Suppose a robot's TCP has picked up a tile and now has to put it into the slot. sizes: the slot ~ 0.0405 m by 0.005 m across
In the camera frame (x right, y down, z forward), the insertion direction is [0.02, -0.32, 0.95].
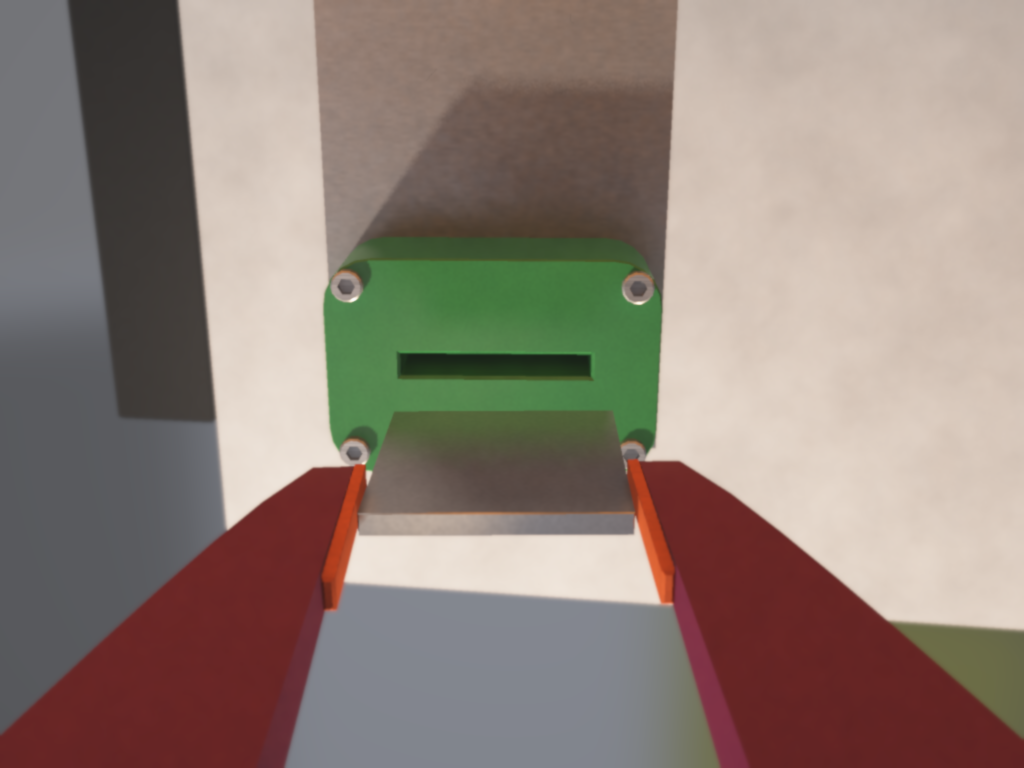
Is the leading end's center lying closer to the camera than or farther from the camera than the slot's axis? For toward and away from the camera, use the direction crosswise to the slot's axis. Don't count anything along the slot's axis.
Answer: closer

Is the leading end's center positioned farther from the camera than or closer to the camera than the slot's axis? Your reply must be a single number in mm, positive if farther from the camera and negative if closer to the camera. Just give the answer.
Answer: -1

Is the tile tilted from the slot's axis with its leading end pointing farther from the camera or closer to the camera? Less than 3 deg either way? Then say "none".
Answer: none

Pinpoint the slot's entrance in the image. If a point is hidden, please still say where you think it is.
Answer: [495, 365]

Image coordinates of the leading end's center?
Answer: [503, 419]

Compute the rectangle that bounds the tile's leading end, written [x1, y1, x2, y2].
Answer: [394, 409, 612, 429]

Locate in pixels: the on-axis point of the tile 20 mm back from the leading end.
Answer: [500, 461]

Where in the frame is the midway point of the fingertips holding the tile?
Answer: [497, 474]

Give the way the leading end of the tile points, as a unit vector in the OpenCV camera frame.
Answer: [0.02, -0.31, 0.95]

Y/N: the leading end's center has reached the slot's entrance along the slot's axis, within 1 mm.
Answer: no

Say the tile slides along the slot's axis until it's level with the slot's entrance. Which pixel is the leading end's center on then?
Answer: [507, 360]

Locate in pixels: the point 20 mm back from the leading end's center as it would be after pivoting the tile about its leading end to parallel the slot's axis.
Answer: [500, 463]
